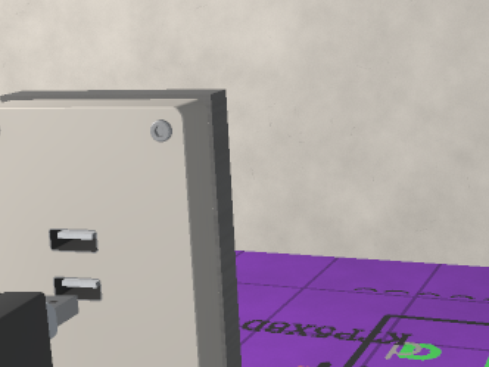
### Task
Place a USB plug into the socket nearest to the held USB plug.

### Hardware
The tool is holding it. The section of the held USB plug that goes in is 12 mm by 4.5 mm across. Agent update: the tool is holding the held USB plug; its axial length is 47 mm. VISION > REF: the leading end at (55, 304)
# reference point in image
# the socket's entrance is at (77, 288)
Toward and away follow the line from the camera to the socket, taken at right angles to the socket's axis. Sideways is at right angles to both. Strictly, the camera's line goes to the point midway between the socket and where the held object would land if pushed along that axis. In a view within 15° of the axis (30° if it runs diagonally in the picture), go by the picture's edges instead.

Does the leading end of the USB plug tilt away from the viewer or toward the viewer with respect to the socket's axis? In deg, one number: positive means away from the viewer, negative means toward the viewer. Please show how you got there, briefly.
If it were straight, the USB plug would be seen about 37° from end-on
It's seen about 34° from end-on
Its back end leans 37 - 34 = 3° toward the viewer, so its leading end points away from the viewer
So: 3
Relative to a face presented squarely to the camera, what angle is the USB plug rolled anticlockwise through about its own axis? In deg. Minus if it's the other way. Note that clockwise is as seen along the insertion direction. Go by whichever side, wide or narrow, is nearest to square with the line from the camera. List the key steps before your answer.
Across its leading end, its midline runs from (54, 294) to (56, 313)
Square to the camera, that would run from (51, 295) to (60, 312)
So it's rolled about 28° clockwise
So: -28
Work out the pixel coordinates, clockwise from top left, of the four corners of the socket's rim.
(53, 277), (99, 280), (101, 300), (55, 297)
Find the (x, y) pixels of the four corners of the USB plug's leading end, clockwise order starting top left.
(32, 294), (77, 294), (79, 313), (34, 312)
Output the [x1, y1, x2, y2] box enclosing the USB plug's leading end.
[32, 294, 79, 313]
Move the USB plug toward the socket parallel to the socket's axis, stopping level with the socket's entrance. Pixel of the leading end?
(75, 291)
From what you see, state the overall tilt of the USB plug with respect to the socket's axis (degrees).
3°
